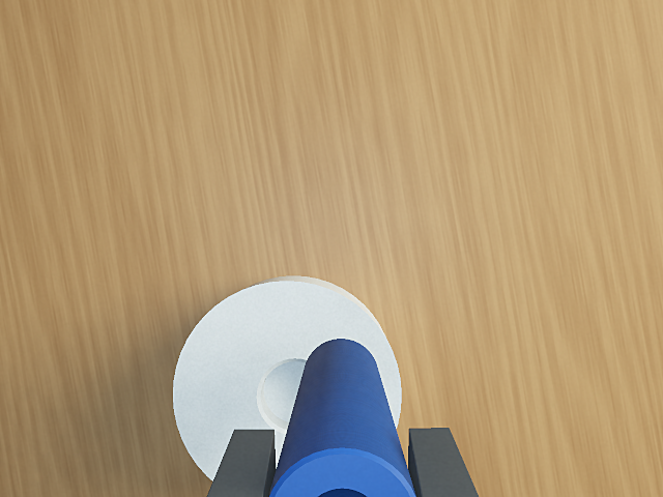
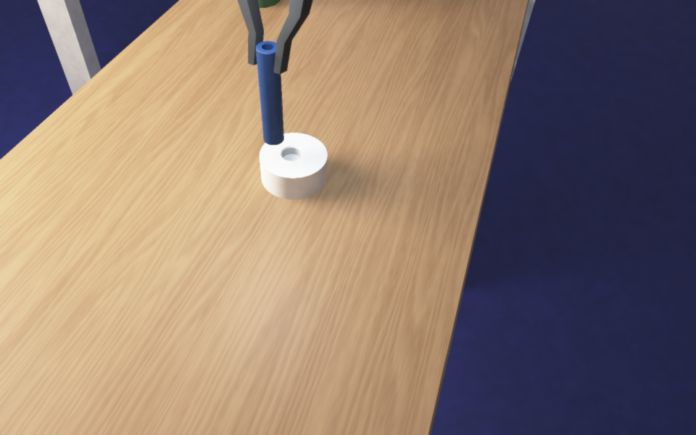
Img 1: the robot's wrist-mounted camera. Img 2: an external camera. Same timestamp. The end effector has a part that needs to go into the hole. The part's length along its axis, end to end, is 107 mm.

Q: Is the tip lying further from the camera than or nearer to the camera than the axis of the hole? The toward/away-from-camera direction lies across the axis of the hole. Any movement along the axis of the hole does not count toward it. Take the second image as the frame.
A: Nearer

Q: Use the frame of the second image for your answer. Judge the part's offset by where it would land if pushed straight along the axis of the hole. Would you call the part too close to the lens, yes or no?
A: Yes

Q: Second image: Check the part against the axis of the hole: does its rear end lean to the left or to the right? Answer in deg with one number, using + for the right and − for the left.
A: 0.0

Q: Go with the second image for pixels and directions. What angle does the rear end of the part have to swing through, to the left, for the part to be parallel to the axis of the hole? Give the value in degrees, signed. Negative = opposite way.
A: 0.0

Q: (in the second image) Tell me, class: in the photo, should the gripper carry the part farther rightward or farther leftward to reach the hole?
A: It should carry it farther rightward.

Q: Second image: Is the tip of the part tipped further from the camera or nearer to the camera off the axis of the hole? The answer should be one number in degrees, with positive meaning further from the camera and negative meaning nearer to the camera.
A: 0.0

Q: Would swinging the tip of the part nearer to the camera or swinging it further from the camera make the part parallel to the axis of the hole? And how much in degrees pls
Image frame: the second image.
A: 0.0°

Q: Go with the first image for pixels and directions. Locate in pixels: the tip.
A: x=341, y=376

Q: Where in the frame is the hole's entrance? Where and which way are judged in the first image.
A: x=295, y=397

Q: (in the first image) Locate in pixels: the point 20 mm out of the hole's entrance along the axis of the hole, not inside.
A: x=290, y=412

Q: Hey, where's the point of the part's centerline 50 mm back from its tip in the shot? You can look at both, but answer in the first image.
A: x=341, y=420

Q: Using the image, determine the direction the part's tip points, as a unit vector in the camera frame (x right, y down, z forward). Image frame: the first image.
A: [0.01, -0.01, 1.00]

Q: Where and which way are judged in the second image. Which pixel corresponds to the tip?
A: x=273, y=138

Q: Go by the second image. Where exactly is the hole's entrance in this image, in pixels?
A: x=291, y=153

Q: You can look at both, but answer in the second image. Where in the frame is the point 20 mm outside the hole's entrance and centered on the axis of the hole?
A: x=291, y=139

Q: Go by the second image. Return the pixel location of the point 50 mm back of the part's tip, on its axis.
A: x=271, y=99

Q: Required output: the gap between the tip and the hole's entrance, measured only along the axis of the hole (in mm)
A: 22.0 mm

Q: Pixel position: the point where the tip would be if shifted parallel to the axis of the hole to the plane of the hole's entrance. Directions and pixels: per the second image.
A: x=274, y=154

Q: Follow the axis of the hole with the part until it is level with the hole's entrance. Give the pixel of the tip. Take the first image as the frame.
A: x=340, y=362
